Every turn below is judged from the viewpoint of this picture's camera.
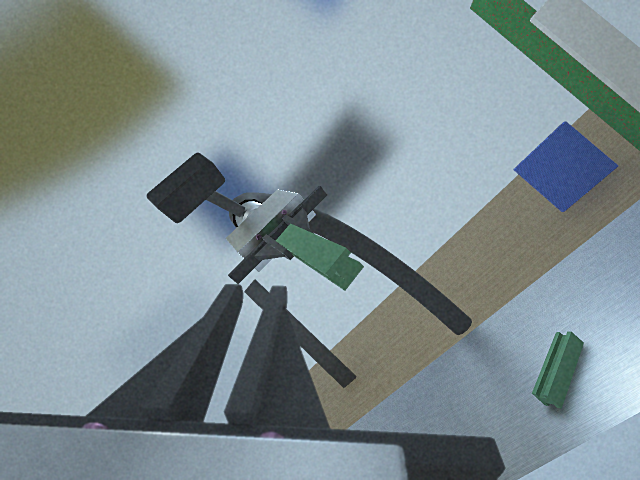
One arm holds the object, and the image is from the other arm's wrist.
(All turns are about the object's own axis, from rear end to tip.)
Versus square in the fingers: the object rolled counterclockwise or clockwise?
counterclockwise
